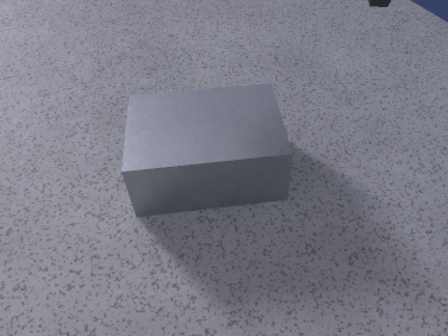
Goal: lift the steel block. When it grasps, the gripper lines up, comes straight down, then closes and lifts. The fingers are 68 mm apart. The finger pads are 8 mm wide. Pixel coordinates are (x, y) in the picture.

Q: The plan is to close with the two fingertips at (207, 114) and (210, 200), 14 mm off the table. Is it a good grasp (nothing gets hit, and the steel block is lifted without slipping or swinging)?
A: Yes.
